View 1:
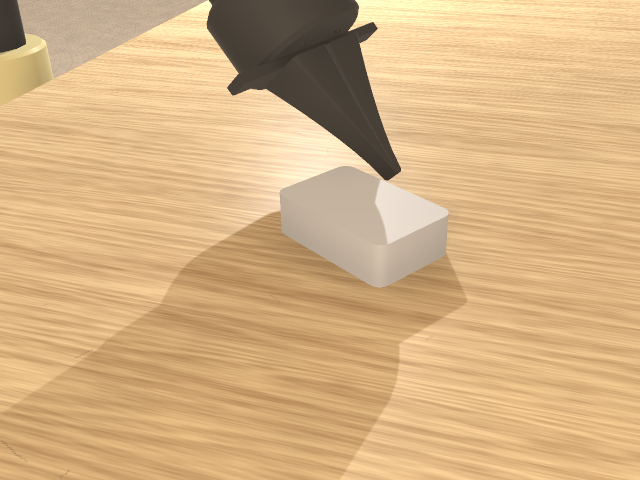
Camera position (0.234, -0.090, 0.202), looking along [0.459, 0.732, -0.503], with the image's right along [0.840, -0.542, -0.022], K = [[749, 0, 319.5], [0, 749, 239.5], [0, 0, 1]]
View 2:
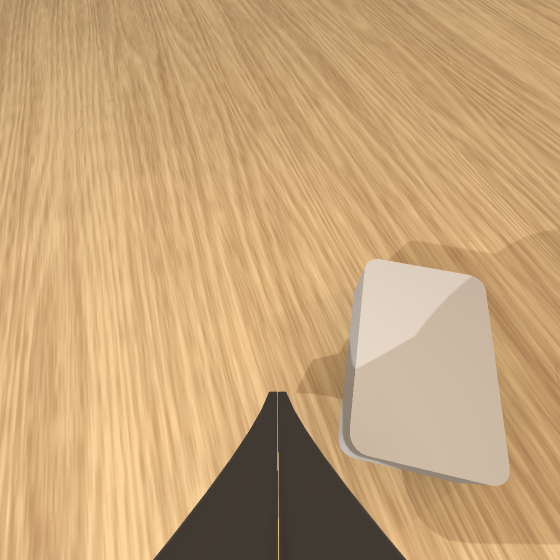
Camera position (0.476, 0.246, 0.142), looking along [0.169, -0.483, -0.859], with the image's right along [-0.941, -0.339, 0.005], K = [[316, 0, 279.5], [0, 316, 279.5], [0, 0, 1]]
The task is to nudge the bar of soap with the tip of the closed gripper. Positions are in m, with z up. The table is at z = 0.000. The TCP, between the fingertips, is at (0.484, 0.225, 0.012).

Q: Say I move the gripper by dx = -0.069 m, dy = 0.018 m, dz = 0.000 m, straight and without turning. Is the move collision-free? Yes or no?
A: No

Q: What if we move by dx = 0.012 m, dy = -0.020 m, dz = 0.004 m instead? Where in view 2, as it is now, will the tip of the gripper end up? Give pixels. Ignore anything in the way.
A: (267, 341)

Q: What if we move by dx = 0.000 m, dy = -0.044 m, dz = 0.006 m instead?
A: (311, 299)

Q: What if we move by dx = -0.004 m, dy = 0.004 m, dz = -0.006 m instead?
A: (283, 418)

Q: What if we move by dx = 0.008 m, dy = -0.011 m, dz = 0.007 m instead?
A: (267, 363)
